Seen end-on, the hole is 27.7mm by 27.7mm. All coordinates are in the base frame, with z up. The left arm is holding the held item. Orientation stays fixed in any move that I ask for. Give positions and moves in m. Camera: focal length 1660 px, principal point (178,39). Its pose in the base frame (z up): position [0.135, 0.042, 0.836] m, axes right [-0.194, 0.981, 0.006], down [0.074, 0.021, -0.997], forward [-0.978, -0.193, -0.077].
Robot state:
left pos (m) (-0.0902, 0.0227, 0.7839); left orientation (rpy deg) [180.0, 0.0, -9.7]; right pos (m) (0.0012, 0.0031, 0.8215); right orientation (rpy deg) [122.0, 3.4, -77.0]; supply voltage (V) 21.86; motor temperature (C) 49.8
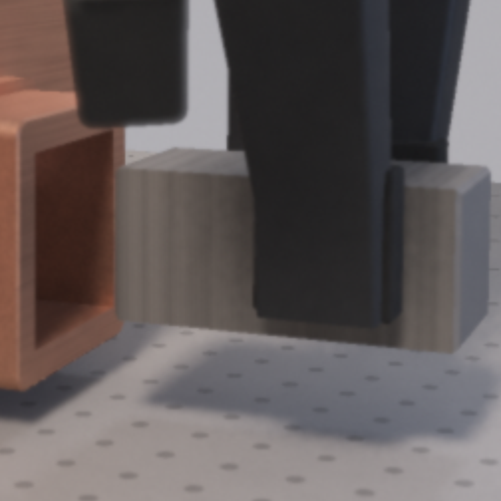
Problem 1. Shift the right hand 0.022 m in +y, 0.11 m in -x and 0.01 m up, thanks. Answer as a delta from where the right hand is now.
(-0.1100, 0.0220, 0.0100)

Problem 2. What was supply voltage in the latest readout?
21.86 V
